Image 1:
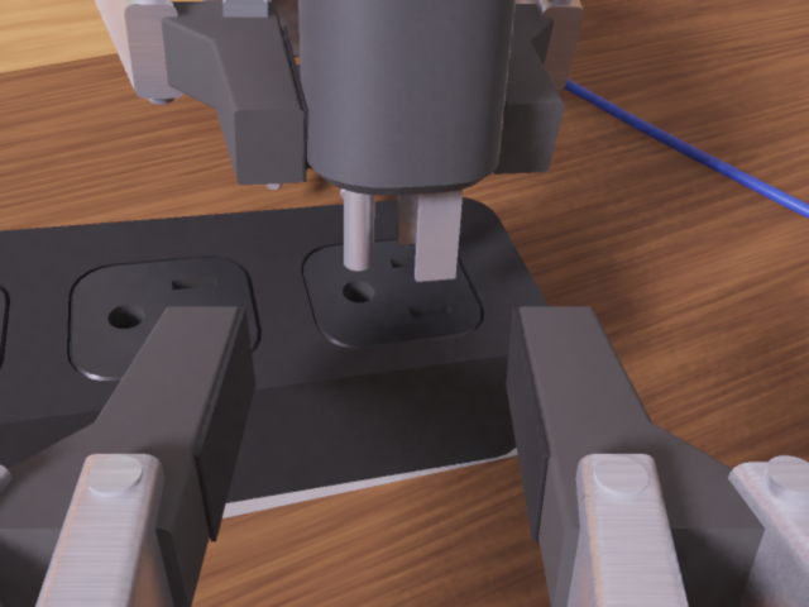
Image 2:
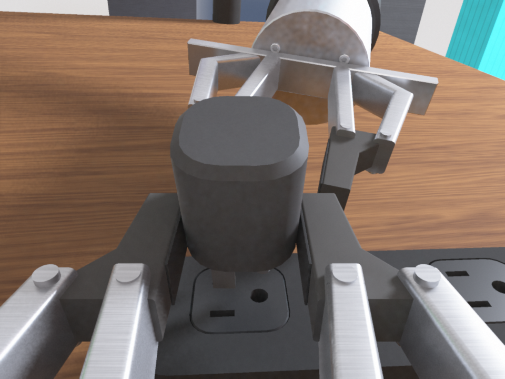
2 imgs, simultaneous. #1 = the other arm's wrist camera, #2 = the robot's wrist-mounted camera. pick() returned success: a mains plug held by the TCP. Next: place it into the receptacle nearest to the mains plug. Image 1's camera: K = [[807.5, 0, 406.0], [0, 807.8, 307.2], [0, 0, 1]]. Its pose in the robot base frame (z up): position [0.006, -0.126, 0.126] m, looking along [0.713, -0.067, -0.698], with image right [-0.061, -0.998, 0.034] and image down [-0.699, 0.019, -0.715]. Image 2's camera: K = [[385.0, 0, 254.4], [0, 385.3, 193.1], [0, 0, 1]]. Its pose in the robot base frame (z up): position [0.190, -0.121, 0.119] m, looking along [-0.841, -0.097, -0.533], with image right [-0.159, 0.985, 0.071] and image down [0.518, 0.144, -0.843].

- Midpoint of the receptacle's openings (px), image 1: [391, 288]
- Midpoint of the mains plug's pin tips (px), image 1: [394, 263]
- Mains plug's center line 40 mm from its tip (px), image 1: [404, 5]
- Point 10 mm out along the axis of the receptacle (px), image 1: [397, 243]
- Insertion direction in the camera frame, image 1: [-0.10, 0.72, 0.68]
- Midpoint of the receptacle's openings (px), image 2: [239, 296]
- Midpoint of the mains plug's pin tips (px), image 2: [242, 268]
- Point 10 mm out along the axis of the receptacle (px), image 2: [238, 271]
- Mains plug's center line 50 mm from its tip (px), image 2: [240, 130]
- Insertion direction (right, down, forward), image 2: [0.00, 0.84, 0.54]
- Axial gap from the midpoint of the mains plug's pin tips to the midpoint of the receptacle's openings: 8.5 mm
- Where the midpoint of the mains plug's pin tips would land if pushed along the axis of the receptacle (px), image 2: [243, 288]
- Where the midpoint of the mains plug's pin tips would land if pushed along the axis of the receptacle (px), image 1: [389, 301]
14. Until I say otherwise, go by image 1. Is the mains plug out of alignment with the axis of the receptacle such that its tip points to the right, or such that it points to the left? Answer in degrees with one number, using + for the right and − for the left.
4
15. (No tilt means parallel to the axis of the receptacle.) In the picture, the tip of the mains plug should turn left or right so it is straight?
left
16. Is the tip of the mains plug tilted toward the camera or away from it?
toward
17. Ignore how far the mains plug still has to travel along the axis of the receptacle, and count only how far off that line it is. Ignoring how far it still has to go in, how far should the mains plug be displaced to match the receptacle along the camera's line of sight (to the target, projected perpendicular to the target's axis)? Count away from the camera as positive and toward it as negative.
+3.4 mm
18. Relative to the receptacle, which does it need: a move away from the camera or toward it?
away
